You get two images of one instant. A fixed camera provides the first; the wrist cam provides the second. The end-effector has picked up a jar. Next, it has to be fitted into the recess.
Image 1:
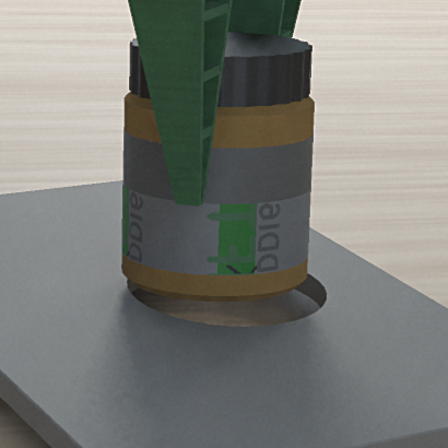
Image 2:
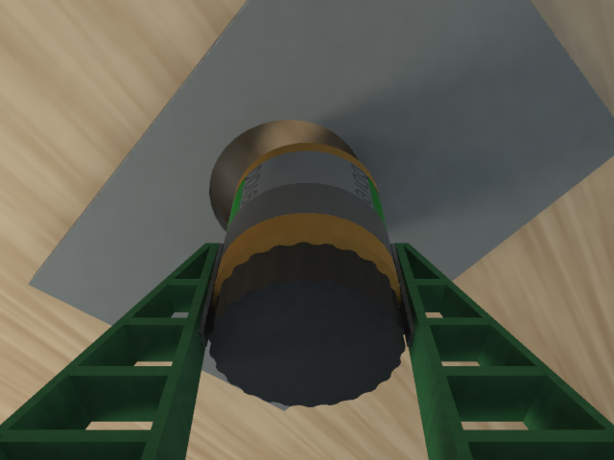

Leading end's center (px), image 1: (213, 278)
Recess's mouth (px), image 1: (226, 287)
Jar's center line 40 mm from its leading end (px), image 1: (218, 123)
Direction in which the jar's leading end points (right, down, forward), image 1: [-0.02, 0.97, 0.26]
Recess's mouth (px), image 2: (287, 194)
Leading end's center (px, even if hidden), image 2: (306, 204)
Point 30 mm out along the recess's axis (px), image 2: (293, 245)
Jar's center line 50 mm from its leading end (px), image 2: (306, 318)
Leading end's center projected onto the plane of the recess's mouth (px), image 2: (305, 198)
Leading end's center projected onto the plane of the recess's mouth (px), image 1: (212, 294)

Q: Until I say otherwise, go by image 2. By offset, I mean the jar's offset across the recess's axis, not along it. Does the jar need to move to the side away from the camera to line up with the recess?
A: No

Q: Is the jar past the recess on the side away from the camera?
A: Yes

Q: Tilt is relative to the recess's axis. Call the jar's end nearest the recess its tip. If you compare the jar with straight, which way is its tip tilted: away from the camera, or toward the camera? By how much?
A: Toward the camera, 3 degrees

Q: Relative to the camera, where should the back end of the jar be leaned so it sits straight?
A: Toward the camera

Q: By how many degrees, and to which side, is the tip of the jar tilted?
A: 5° to the right
